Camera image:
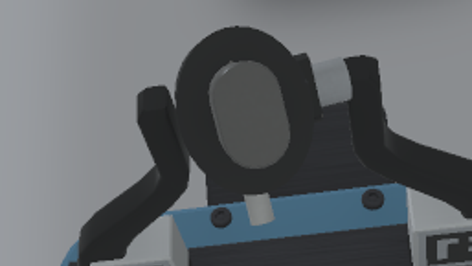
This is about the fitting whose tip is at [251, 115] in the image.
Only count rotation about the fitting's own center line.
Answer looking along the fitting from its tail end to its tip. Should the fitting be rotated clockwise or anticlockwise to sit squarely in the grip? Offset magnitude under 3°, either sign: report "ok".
Anticlockwise

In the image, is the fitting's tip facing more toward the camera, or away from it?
Toward
